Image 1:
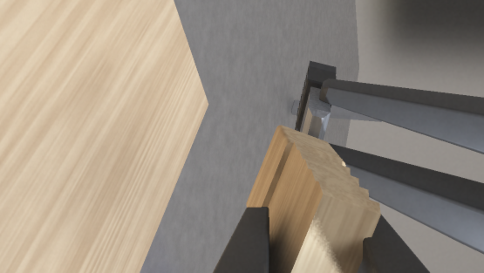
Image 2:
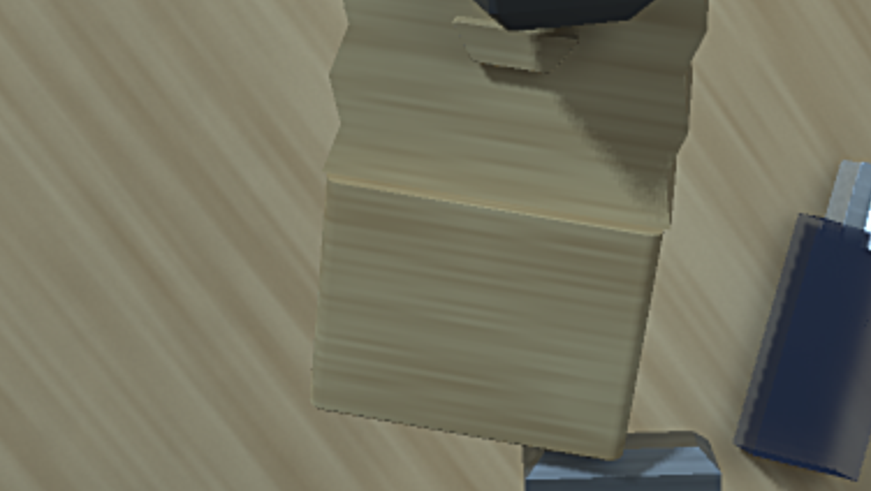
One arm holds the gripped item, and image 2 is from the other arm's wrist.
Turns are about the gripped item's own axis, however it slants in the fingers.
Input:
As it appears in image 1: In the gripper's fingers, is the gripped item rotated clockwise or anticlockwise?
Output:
Clockwise
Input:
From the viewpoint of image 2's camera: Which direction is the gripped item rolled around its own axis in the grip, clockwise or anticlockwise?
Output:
Clockwise
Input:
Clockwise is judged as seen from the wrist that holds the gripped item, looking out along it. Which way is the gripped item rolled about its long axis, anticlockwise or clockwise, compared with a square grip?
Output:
Clockwise
